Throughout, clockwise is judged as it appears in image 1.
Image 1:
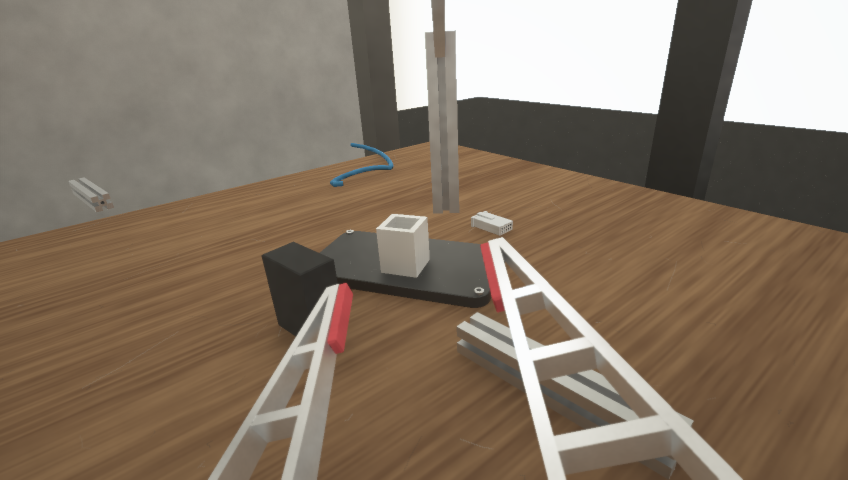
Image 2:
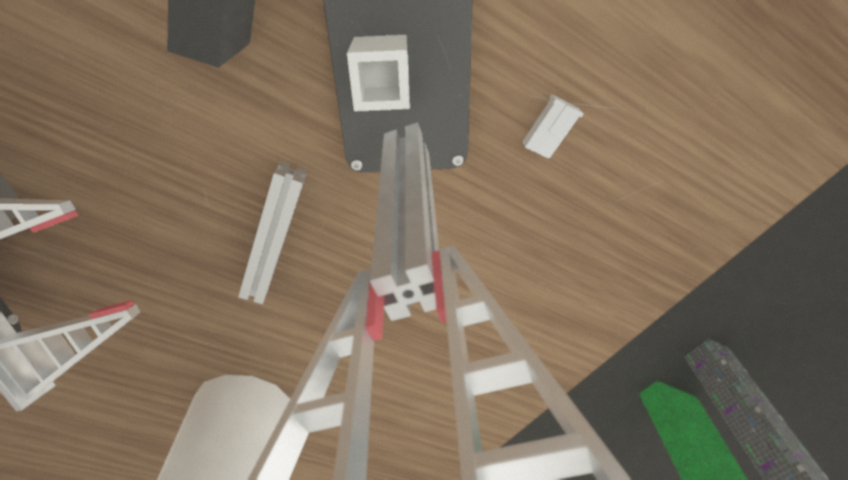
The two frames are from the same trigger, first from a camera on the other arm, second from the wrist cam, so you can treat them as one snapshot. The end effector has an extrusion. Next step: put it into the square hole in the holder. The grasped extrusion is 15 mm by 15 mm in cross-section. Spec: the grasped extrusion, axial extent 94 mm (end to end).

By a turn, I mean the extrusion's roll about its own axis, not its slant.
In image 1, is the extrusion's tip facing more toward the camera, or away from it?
away
